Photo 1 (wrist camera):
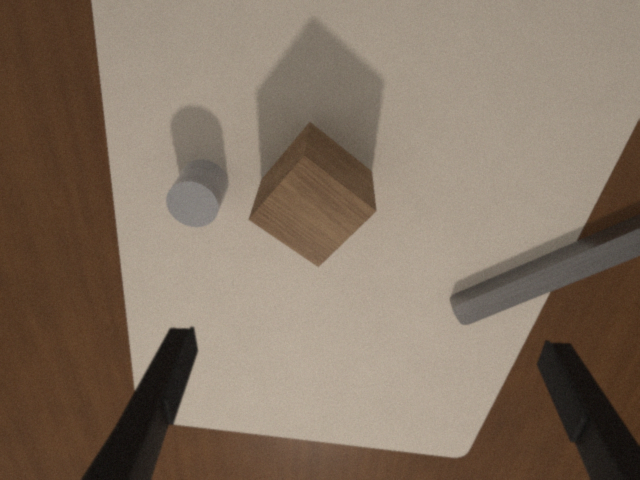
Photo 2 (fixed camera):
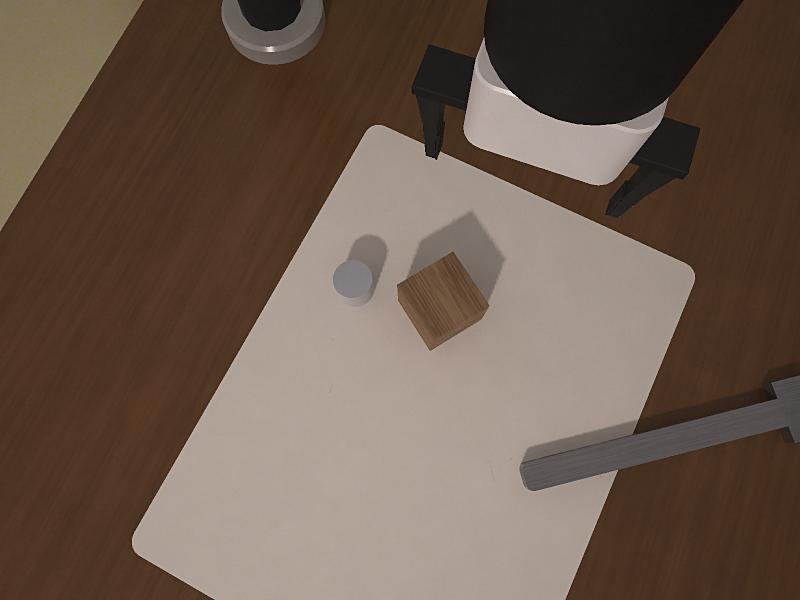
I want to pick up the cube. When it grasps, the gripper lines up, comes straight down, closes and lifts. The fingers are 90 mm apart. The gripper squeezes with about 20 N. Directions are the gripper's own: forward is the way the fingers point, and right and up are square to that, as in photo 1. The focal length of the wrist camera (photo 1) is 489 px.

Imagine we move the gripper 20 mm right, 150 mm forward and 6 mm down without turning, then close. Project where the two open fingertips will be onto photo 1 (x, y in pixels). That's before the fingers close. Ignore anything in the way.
(306, 143) and (478, 148)

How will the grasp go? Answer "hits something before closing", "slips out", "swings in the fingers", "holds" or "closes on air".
hits something before closing
